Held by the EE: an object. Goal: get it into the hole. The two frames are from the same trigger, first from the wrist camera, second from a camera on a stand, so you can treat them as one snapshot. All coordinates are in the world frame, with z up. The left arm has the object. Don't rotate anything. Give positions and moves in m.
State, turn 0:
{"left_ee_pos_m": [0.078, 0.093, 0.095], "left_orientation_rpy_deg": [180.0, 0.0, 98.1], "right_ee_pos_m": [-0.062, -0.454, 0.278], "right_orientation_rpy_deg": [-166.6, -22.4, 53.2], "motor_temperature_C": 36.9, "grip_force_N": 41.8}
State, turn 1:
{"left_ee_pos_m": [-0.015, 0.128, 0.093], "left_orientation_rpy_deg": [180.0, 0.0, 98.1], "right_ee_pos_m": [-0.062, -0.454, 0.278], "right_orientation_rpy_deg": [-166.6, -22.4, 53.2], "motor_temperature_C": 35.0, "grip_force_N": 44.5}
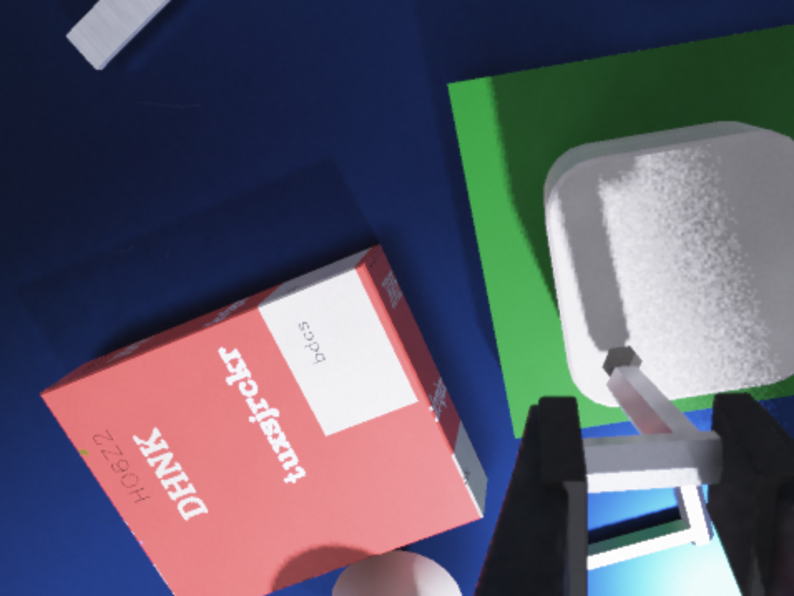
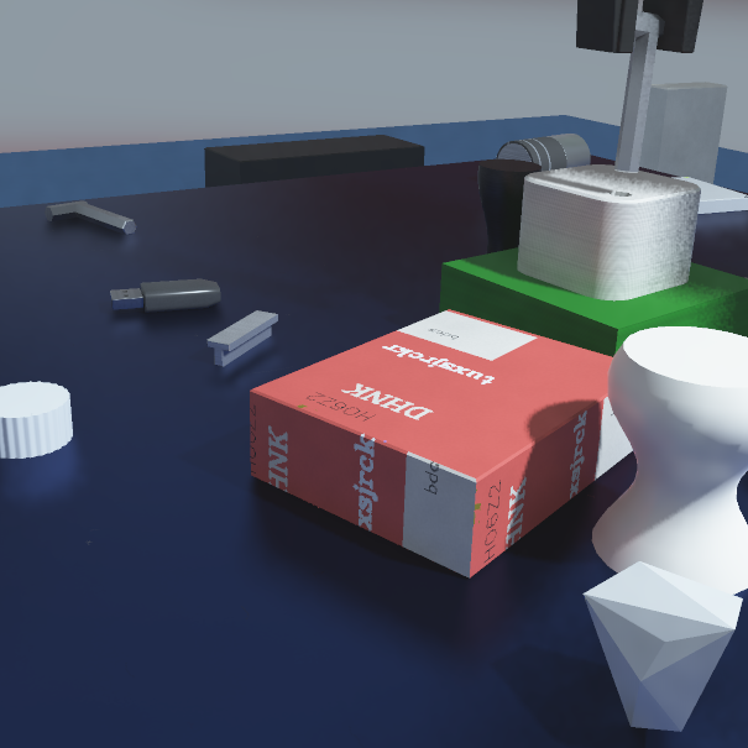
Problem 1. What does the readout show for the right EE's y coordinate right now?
-0.454
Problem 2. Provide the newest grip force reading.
44.5 N
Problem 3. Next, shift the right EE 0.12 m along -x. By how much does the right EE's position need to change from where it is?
[-0.120, 0.000, 0.000]
